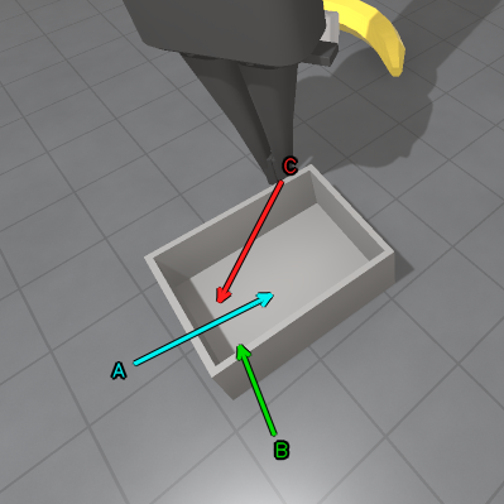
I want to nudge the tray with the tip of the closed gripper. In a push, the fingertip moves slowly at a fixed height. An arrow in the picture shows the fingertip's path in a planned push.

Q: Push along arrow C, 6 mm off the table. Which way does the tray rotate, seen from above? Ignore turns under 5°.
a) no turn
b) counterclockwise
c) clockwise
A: b
